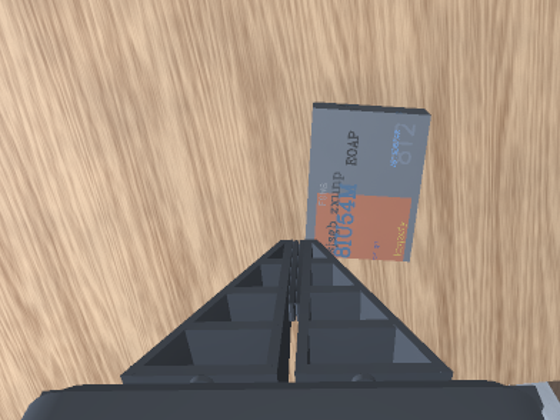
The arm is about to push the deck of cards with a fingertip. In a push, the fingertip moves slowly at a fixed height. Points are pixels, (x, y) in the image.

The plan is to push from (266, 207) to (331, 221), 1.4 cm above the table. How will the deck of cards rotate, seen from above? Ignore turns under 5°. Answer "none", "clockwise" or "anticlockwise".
anticlockwise
